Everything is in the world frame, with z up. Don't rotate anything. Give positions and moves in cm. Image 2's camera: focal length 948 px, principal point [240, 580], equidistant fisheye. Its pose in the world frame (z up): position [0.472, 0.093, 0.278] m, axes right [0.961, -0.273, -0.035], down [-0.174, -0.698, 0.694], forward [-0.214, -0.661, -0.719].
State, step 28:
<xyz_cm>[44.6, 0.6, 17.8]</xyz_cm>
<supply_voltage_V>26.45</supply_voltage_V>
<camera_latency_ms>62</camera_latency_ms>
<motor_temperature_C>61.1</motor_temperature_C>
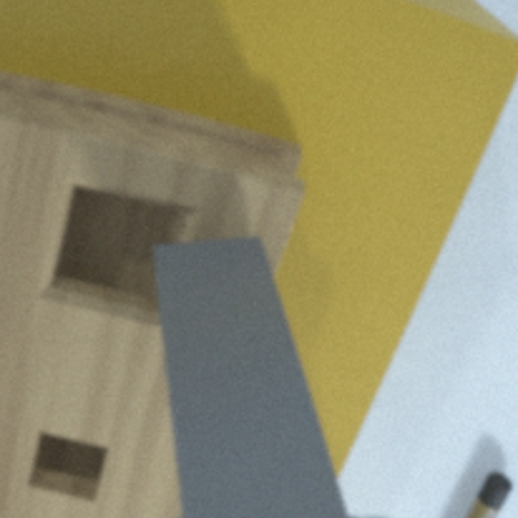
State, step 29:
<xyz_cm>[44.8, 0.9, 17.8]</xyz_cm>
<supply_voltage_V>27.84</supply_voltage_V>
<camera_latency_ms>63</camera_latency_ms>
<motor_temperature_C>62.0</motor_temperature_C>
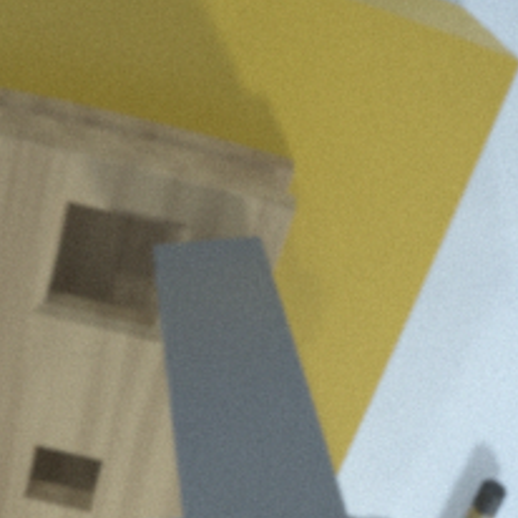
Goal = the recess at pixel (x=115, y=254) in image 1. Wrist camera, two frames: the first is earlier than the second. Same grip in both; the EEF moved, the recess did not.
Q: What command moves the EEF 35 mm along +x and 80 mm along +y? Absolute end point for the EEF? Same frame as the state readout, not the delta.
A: [48.3, 8.9, 17.8]
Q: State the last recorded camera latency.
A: 63 ms
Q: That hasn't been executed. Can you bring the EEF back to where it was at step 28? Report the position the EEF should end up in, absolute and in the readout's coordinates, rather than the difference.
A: [44.6, 0.6, 17.8]
